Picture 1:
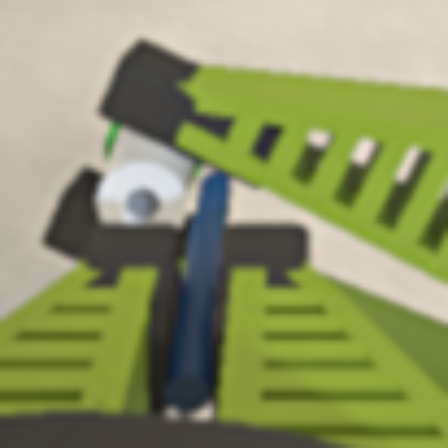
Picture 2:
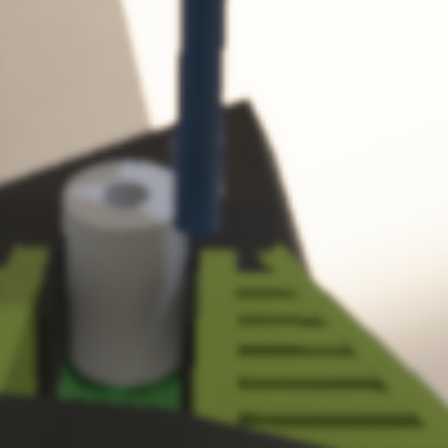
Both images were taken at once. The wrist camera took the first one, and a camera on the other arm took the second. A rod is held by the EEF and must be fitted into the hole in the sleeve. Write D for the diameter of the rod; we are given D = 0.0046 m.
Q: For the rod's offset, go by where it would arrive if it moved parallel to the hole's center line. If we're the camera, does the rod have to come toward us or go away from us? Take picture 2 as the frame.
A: away from us
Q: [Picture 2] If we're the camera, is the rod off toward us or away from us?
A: toward us
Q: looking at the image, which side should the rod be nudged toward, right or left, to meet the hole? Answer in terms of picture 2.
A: left
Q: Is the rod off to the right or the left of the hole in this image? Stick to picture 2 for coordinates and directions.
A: The right
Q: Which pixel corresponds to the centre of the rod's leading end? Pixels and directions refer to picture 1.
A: (215, 187)
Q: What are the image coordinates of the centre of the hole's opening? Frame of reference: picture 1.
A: (142, 203)
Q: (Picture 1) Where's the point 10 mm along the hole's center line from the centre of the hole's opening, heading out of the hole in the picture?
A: (135, 234)
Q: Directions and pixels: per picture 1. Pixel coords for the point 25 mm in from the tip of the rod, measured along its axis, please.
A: (204, 266)
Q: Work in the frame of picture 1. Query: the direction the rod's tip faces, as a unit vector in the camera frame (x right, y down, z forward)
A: [-0.03, -0.32, 0.95]
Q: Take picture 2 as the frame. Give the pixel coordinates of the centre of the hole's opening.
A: (125, 194)
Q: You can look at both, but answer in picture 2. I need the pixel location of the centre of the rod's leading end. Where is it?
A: (195, 223)
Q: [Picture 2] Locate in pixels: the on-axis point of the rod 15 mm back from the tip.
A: (200, 85)
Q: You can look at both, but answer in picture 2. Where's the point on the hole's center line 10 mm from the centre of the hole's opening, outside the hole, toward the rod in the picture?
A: (124, 108)
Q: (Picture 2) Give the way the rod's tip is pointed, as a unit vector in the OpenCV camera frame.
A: [-0.05, 0.87, 0.49]
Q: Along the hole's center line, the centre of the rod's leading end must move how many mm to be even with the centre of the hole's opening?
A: 2.1 mm
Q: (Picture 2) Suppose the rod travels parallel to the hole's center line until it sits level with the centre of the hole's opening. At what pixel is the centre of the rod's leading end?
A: (195, 241)
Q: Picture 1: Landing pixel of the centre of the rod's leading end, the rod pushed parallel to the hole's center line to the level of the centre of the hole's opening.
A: (216, 181)
